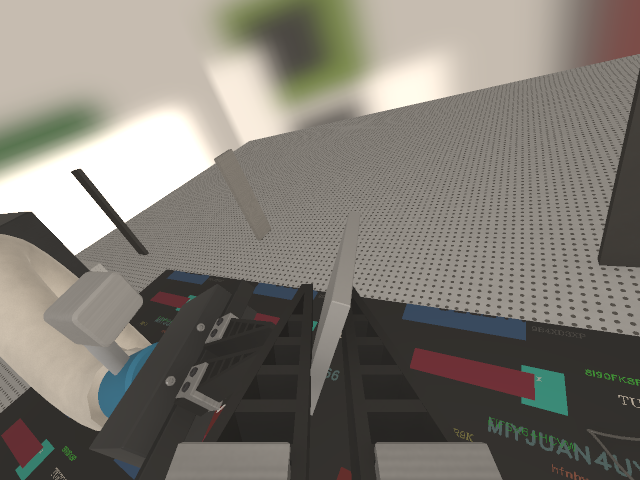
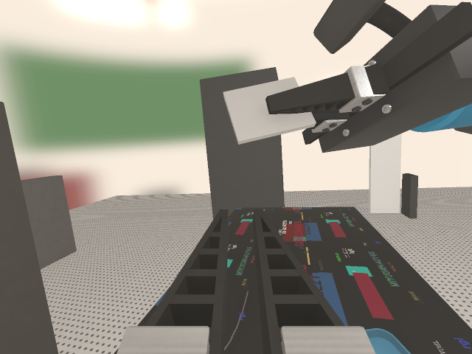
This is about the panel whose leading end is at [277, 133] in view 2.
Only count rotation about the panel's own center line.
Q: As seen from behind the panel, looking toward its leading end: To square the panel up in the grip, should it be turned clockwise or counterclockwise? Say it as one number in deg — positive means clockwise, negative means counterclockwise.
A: -10
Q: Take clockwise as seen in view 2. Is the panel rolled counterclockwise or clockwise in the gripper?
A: counterclockwise
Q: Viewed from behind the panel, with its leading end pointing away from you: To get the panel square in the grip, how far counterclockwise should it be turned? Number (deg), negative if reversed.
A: 10
